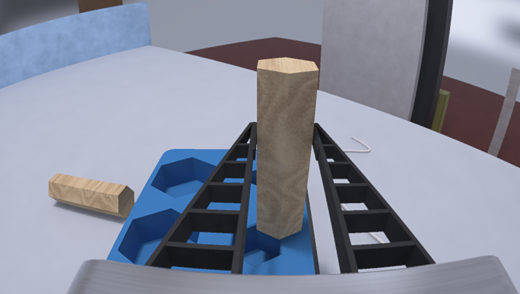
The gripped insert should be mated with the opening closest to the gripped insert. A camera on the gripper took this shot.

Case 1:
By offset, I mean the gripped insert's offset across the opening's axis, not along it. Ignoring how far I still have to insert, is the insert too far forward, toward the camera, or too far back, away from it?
It's too far back.
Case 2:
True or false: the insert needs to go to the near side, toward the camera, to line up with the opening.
True
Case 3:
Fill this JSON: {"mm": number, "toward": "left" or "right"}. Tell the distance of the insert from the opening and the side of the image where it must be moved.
{"mm": 15.9, "toward": "left"}
